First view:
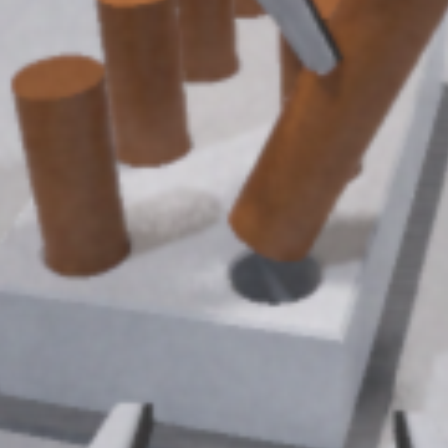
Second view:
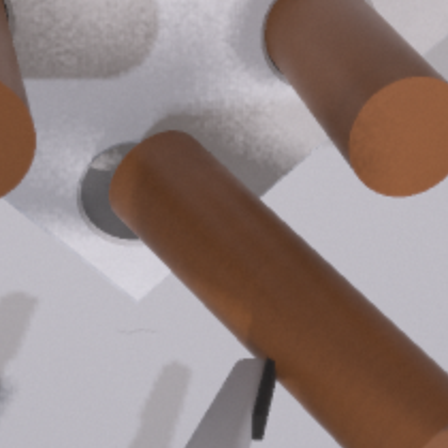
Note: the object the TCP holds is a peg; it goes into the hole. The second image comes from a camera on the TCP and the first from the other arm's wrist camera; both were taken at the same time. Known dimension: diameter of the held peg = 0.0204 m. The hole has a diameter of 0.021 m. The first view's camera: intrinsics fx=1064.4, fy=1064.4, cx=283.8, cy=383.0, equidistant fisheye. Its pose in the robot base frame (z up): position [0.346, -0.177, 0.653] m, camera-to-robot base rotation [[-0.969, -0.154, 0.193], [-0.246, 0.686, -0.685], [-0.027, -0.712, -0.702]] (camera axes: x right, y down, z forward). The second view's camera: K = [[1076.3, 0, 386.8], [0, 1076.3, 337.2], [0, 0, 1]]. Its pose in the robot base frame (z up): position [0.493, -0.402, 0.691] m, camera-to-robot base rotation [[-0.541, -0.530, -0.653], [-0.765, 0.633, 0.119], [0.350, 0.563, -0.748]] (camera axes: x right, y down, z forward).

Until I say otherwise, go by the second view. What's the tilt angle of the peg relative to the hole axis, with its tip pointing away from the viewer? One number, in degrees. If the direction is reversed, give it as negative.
-19
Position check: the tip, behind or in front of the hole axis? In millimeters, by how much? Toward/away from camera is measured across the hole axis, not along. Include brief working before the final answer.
The second view: tip at [156, 177], hole at [137, 194]
The first view: tip at [268, 232], hole at [276, 272]
Let g be the gap along the axis, d the offset away from the second view's camera, and s the offset to the right in the second view
s ≈ 4.5 mm
In the second view it looks -1.9 mm out along the axis: 0.49 g + 0.87 d - 0.02 s = -1.9
In the first view it looks 9.1 mm out along the axis: 0.78 g - 0.4 d + 0.48 s = 9.1
Solving: g = 6.1 mm, d = -5.5 mm
So: In front, 5.5 mm
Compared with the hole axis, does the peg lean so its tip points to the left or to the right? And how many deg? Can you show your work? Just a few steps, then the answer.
Tip at [156, 177]
50 mm back along its center line: [328, 345]
If it were straight, that would be at [219, 326]
The difference has a component of 99.3 px to the right
At about 6.31 px/mm, that's 99.3 / 6.31 = 15.7 mm
Its tail end leans asin(15.7 / 50) = 18° that way, so its tip points to the left
So: Left, 18°
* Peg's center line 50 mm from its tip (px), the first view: [368, 49]
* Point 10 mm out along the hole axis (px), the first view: [275, 237]
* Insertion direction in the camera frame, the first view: [0.03, 0.71, 0.70]
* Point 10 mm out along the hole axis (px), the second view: [147, 219]
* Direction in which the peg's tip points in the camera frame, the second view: [-0.66, -0.62, 0.42]
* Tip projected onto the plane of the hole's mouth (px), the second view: [150, 162]
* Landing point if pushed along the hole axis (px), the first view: [269, 253]
